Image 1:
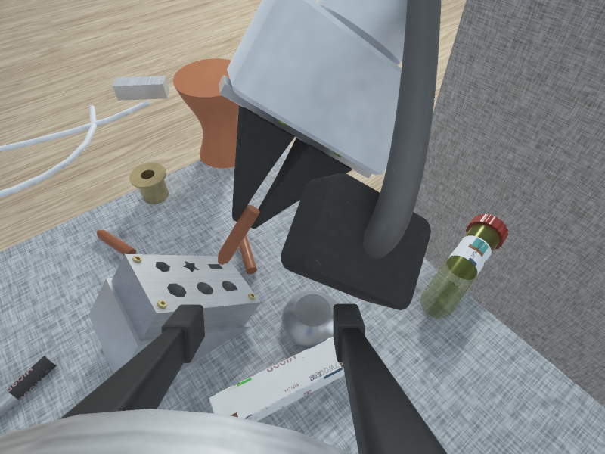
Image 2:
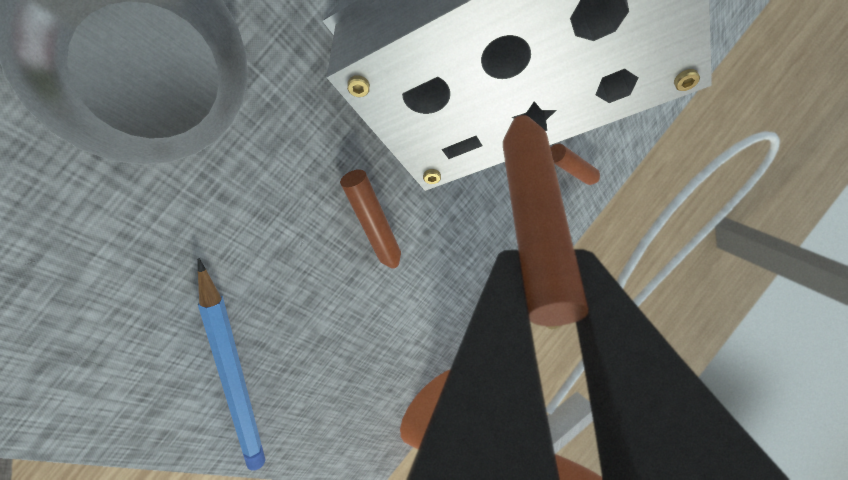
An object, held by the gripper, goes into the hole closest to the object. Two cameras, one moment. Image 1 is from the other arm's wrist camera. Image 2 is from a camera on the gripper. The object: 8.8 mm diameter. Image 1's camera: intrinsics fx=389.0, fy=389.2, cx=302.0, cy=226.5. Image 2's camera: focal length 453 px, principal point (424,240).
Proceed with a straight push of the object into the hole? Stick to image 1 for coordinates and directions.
Yes. It's lined up and straight, so slide it straight in.

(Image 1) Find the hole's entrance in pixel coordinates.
(205,288)

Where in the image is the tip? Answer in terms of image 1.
(220,262)

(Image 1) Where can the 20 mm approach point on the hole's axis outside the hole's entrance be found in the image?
(219,265)

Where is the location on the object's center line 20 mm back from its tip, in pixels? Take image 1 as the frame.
(235,237)

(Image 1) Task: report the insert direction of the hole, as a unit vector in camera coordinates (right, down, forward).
[-0.53, 0.78, 0.33]

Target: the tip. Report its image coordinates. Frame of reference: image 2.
(521,123)

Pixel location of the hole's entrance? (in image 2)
(505,58)

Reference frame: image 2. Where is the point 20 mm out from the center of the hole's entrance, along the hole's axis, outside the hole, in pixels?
(516,117)

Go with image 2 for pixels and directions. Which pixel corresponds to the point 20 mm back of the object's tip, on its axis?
(536,200)

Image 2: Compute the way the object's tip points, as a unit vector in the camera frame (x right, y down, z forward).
[-0.01, -0.83, 0.55]

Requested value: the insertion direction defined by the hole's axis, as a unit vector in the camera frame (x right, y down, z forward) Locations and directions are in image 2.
[-0.01, -0.83, 0.55]

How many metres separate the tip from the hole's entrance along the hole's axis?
0.0228 m

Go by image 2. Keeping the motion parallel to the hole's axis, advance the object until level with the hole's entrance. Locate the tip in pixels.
(508,54)

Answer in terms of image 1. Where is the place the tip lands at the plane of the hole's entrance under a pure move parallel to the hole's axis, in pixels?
(204,289)
